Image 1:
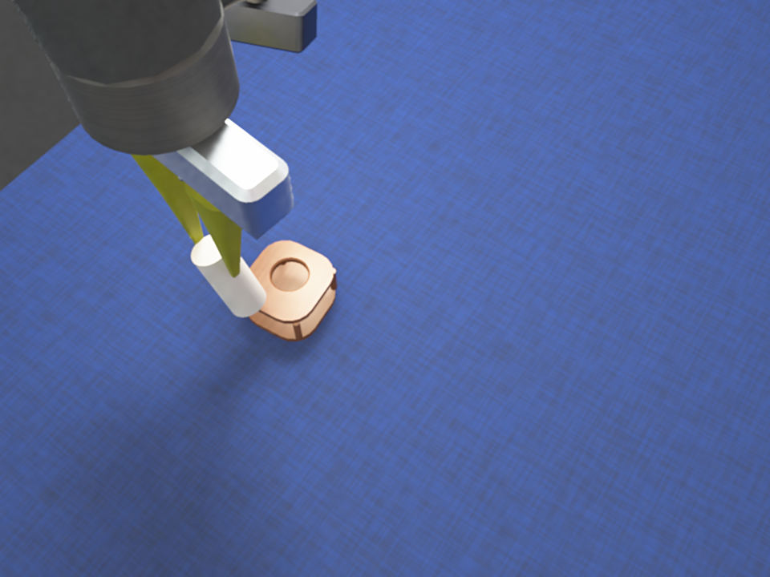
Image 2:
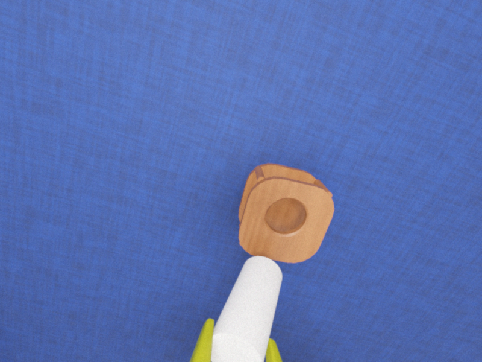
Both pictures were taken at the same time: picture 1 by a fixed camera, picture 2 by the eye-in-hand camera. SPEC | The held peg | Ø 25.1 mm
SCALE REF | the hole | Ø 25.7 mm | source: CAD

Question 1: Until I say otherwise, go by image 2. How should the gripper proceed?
Tilt the held peg's rear end 17° right and 7° away from the camera, pivoting on its tip. Shift the held peg 23 mm right and 29 mm towards the camera. Then guide it straight in.
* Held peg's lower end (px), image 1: (248, 301)
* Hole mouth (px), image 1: (289, 274)
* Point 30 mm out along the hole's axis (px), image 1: (284, 250)
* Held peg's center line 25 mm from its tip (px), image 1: (231, 278)
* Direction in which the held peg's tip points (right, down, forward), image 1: [0.29, 0.59, 0.75]
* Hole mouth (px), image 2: (286, 217)
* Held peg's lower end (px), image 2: (262, 273)
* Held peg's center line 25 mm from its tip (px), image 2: (251, 304)
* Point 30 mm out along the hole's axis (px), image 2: (298, 248)
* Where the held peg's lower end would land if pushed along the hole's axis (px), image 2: (260, 261)
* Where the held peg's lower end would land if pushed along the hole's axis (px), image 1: (251, 309)
